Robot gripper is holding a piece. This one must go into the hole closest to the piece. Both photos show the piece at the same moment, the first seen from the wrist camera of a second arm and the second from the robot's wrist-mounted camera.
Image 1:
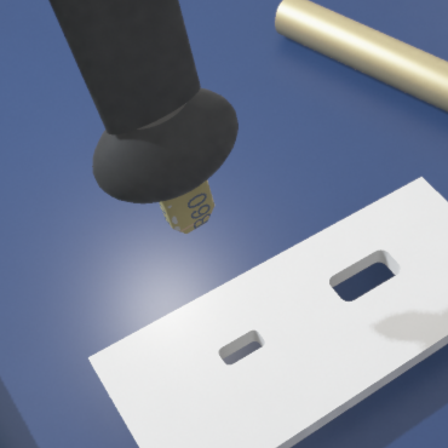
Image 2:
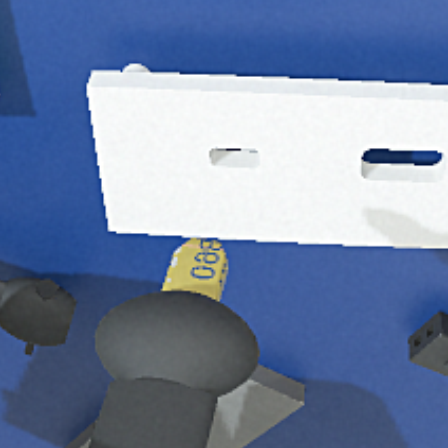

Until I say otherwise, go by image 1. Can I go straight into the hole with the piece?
No. Tilt the piece's tail end 5° right, pivoting on its tip. Shift the piece 4.1 mm right and 7.3 mm towards the camera. Then push it straight in.

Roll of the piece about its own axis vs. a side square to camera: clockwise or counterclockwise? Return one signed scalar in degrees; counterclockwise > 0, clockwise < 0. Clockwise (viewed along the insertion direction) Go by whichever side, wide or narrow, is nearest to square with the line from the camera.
16
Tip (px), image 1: x=194, y=224
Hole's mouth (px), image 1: x=241, y=347
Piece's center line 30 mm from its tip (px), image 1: x=141, y=71
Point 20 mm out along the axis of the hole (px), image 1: x=232, y=285
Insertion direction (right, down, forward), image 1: [-0.03, 0.57, 0.82]
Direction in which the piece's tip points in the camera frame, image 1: [0.04, 0.53, 0.85]
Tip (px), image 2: x=205, y=243
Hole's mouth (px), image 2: x=234, y=158
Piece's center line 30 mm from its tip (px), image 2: x=151, y=433
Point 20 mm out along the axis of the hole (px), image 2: x=221, y=247
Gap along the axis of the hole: 27.2 mm
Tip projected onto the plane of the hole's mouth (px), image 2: x=227, y=117
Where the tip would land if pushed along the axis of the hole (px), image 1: x=212, y=316
